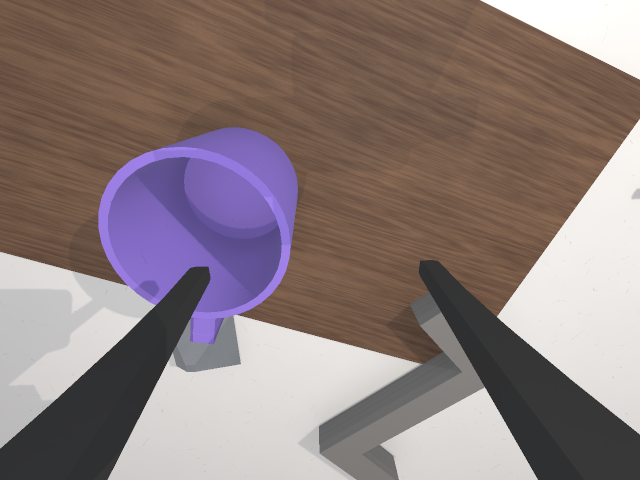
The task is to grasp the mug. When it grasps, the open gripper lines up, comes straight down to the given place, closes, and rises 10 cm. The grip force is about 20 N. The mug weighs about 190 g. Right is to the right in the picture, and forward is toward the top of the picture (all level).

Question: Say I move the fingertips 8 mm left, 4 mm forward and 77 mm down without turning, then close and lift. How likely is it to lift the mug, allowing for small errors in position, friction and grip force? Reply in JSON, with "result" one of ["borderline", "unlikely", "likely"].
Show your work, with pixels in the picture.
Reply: Open fingertips: (237, 191) and (359, 188)
Their height above the table: 37 mm
Way in: clear.
The fingers overlap it by 46 mm from their tips.
Width at the pads: 4 mm
Once gripped, the pads press on it head-on.
Weight: about 190 g
Center of mass: (225, 216), 38 mm horizontally from the middle of where it's gripped
The pads can hold that.
Answer: {"result": "likely"}

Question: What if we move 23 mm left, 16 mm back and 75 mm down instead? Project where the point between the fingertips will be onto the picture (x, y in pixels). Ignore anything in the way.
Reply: (270, 227)

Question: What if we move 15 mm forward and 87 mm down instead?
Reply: (312, 165)

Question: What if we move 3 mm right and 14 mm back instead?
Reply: (325, 306)

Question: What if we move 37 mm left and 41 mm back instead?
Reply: (210, 371)

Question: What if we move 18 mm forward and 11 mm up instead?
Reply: (315, 226)

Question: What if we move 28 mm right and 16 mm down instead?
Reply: (394, 245)

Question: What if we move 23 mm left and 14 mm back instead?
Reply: (244, 307)
